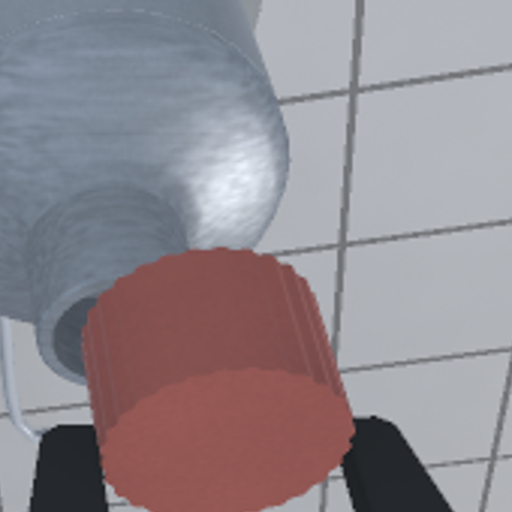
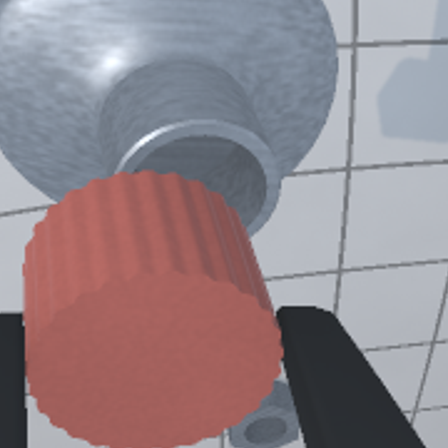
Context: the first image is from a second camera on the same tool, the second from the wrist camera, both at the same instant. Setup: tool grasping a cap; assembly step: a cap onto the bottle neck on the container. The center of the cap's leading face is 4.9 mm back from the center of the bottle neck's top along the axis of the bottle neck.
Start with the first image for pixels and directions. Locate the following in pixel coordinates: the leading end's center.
(198, 329)

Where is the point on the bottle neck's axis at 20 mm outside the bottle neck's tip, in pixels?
(149, 480)

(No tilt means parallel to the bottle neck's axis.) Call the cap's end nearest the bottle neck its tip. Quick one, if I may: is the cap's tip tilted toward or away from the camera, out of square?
Toward

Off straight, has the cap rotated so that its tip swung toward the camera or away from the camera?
Toward the camera

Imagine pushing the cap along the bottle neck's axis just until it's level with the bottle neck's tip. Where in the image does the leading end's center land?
(189, 296)

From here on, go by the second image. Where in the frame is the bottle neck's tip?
(197, 194)

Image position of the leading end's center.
(137, 266)

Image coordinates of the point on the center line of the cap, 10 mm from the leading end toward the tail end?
(149, 330)

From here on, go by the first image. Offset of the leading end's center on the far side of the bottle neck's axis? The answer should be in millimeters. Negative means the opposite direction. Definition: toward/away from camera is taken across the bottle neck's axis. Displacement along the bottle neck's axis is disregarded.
-3.8

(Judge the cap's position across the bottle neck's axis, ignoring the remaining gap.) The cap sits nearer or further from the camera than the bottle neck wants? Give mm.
Nearer, 3.8 mm.

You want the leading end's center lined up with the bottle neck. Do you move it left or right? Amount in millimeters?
left, 8.0 mm

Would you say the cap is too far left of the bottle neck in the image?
No

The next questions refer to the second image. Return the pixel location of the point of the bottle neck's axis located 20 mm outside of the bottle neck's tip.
(233, 327)

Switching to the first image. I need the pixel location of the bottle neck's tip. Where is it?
(121, 335)

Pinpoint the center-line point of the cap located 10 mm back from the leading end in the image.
(215, 404)

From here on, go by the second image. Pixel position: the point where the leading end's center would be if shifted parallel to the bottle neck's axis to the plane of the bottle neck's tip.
(132, 237)
